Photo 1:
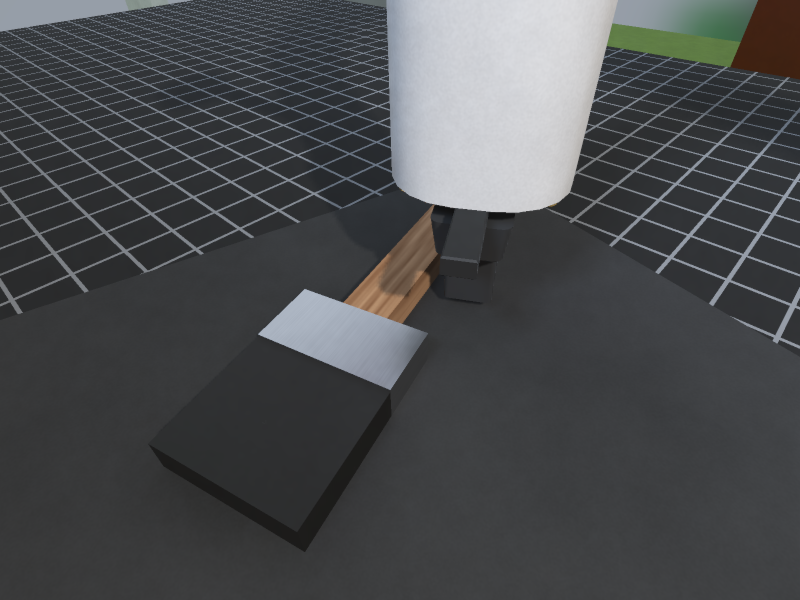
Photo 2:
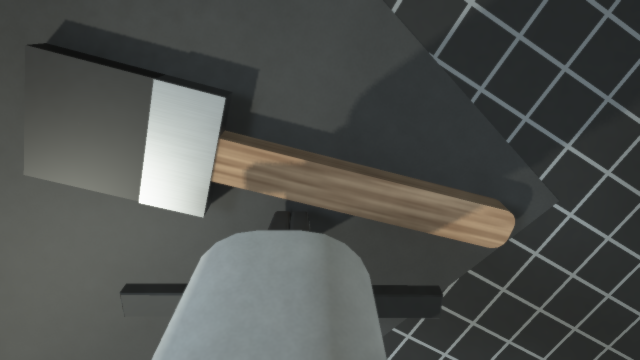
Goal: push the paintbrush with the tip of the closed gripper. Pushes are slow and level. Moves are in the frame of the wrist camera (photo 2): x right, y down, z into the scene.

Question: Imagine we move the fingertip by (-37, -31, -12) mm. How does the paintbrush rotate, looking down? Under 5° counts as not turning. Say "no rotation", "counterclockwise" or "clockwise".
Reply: no rotation

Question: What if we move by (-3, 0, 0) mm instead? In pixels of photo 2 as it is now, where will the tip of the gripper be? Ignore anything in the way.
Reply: (284, 230)

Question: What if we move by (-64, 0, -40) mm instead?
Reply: (92, 244)
